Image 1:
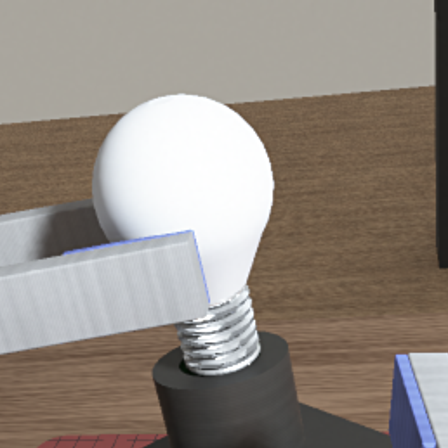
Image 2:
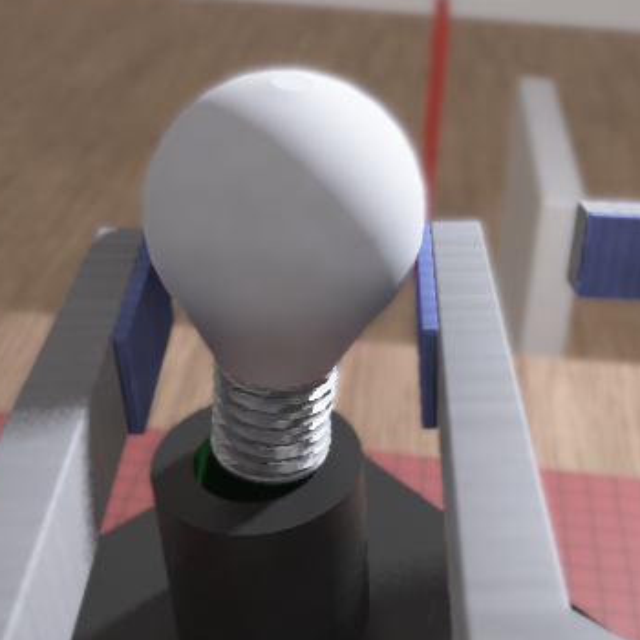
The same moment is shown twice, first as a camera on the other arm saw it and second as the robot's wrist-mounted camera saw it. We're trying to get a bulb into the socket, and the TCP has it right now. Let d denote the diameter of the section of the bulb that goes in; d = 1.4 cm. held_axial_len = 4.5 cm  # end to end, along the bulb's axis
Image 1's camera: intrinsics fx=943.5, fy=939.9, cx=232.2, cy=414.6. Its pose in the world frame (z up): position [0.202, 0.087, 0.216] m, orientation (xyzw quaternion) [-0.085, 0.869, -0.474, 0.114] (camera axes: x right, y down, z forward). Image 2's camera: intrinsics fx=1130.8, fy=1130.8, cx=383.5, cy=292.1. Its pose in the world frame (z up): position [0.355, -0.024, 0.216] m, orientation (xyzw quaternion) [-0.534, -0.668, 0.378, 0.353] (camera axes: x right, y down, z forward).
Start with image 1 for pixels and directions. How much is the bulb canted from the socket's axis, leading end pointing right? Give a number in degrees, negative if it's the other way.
1
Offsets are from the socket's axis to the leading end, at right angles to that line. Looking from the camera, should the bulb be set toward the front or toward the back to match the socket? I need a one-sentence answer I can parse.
It should be set toward the back.
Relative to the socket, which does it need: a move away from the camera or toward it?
away
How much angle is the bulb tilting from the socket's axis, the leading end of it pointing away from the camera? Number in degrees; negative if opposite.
7
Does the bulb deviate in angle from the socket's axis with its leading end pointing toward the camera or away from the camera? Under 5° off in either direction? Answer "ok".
away
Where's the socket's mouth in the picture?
(219, 358)
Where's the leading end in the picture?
(223, 356)
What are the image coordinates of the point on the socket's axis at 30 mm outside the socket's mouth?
(183, 192)
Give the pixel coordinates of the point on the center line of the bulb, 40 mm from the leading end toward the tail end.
(169, 134)
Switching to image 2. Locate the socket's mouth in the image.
(256, 458)
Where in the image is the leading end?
(270, 446)
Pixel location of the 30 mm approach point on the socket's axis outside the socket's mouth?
(231, 233)
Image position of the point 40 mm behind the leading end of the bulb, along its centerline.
(289, 131)
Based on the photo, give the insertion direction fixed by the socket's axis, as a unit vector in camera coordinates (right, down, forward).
[0.02, 0.84, 0.54]
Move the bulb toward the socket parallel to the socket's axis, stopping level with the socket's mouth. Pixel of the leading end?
(271, 452)
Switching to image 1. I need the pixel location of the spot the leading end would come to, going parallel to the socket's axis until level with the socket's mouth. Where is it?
(224, 361)
